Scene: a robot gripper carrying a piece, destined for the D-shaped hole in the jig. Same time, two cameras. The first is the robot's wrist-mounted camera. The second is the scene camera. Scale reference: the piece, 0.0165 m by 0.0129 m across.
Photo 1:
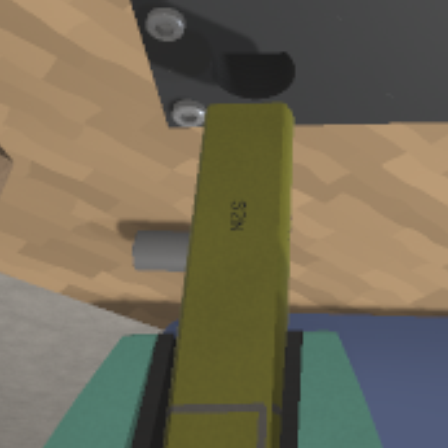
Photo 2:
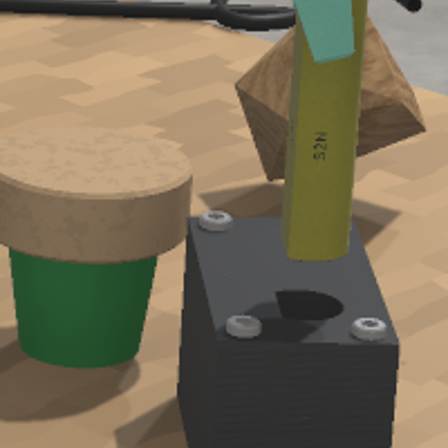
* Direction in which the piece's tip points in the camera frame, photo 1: [-0.01, -0.77, 0.63]
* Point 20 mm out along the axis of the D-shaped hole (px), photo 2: (309, 211)
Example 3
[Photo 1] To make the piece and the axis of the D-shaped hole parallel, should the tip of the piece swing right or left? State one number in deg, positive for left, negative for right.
0
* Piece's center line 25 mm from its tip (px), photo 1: (240, 234)
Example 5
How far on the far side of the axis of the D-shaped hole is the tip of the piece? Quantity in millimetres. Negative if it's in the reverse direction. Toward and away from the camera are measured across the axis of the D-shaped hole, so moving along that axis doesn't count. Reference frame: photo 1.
0
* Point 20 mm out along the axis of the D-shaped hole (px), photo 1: (246, 151)
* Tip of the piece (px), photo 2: (307, 248)
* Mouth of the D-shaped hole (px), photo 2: (302, 305)
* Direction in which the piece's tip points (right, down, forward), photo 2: [-0.06, 0.92, 0.38]
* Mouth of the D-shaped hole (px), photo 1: (252, 70)
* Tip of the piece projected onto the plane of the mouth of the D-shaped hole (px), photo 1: (253, 71)
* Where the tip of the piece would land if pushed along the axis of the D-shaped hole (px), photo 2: (302, 304)
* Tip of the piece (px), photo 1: (249, 118)
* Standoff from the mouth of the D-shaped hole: 12 mm
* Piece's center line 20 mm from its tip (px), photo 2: (314, 153)
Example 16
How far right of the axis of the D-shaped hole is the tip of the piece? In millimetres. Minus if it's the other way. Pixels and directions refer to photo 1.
0
